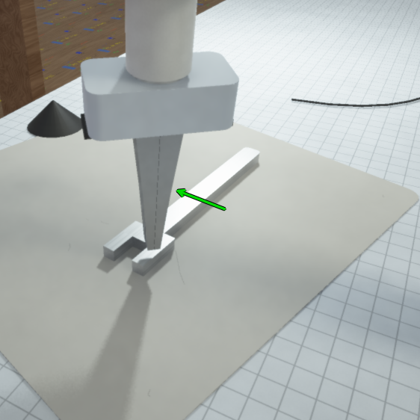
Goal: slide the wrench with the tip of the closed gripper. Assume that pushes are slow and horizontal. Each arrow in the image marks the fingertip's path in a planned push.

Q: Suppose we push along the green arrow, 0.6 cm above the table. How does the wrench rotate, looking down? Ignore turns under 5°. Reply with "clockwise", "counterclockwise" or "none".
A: counterclockwise
